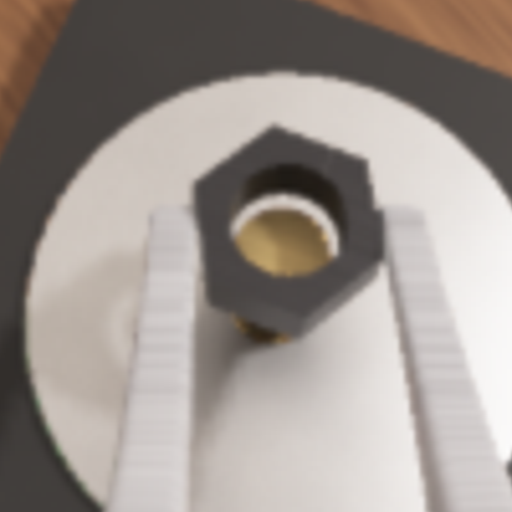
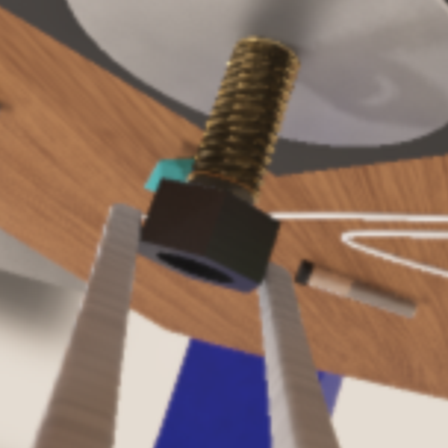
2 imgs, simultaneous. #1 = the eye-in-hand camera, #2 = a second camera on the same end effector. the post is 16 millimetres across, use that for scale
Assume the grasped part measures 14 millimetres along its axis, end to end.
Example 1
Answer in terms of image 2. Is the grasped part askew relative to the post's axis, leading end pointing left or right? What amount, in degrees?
Right, 1°

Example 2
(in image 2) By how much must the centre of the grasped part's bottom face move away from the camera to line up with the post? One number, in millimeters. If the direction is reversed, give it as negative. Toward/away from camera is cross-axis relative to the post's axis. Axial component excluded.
0.0
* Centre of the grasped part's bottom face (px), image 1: x=283, y=247
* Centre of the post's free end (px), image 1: x=282, y=253
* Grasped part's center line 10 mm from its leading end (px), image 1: x=287, y=226
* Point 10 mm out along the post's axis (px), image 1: x=285, y=235
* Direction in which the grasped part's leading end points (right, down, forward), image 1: [-0.03, 0.30, 0.95]
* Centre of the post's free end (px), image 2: x=221, y=192
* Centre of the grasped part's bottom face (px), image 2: x=216, y=207
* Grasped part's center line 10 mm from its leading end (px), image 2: x=200, y=252
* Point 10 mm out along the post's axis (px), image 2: x=207, y=236
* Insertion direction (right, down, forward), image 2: [0.31, -0.90, 0.29]
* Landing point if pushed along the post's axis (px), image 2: x=221, y=192
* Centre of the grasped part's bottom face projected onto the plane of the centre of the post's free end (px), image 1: x=282, y=253
